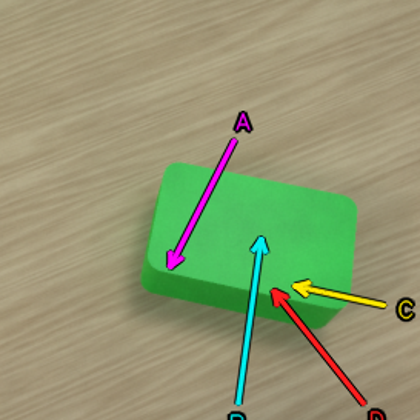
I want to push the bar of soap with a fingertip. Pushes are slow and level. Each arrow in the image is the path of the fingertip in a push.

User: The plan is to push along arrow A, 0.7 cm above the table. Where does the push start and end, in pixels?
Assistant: From (234, 140) to (170, 266)

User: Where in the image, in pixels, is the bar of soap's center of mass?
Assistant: (246, 244)

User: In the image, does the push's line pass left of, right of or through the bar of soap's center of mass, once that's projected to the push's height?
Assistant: Left of it

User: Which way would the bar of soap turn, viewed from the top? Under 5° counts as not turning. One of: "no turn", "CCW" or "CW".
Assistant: CCW
